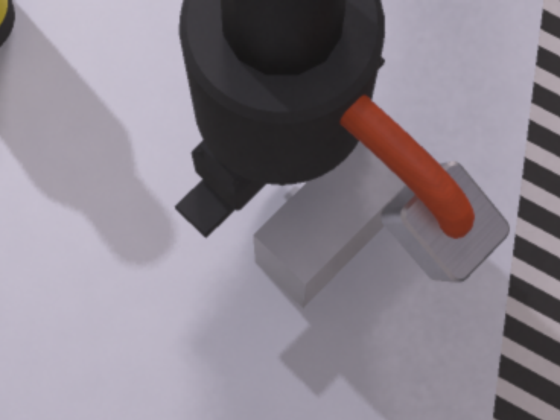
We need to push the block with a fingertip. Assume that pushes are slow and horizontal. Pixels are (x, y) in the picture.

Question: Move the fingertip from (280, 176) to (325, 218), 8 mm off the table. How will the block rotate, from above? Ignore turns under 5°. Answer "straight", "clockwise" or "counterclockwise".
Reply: straight
